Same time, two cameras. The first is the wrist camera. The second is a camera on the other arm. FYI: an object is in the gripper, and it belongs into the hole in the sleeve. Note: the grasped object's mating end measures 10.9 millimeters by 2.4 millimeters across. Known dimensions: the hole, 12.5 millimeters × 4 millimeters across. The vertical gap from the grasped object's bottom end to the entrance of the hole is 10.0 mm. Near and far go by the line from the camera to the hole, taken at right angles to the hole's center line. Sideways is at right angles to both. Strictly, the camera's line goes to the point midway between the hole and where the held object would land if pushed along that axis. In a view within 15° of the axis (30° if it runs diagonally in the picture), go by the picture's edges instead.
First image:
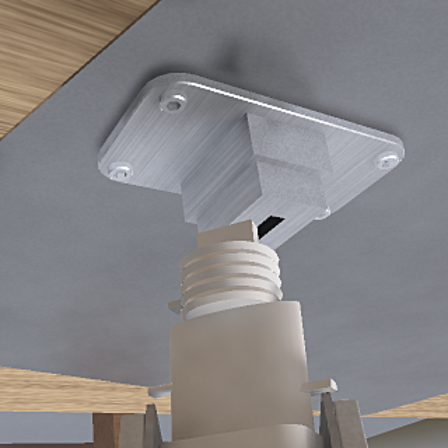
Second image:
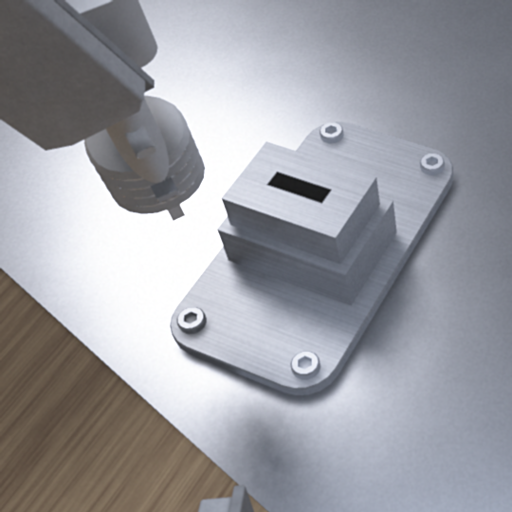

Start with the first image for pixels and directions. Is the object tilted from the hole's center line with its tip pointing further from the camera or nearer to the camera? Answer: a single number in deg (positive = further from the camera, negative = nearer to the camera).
2
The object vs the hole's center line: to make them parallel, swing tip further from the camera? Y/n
No
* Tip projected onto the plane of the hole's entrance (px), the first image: (219, 182)
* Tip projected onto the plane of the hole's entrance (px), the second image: (184, 234)
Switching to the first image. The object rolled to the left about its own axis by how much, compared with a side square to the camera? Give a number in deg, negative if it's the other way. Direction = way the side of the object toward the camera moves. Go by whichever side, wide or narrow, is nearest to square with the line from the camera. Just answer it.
22
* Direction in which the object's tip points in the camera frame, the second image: [0.03, 0.53, 0.85]
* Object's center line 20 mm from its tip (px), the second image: (128, 120)
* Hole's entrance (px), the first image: (261, 230)
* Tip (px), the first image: (226, 229)
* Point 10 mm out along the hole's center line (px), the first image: (268, 271)
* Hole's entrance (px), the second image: (299, 187)
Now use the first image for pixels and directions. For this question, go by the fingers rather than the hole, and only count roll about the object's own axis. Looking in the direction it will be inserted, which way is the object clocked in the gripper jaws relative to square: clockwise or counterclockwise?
Counterclockwise
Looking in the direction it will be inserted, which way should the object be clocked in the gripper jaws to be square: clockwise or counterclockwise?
Clockwise
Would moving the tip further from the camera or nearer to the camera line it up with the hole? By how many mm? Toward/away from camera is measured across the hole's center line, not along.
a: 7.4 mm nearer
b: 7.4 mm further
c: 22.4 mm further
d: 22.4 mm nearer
c
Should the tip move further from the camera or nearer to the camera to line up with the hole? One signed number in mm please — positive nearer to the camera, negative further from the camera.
-22.4
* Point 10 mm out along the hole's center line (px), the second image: (290, 150)
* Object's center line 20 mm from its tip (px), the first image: (233, 332)
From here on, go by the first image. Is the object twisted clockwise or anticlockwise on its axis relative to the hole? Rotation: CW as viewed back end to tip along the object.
Clockwise
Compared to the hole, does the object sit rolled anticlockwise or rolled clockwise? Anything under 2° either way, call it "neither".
Clockwise
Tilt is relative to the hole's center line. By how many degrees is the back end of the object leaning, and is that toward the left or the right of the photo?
4°, toward the left.
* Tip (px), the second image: (168, 198)
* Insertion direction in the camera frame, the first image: [-0.12, -0.89, 0.43]
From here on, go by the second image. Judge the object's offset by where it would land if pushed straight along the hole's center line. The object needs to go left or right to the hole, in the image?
Right
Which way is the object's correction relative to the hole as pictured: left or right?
Right
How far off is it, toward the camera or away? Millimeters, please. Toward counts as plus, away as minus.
+3.4 mm
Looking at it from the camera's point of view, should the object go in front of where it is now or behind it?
behind
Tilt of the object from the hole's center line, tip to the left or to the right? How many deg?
2° right
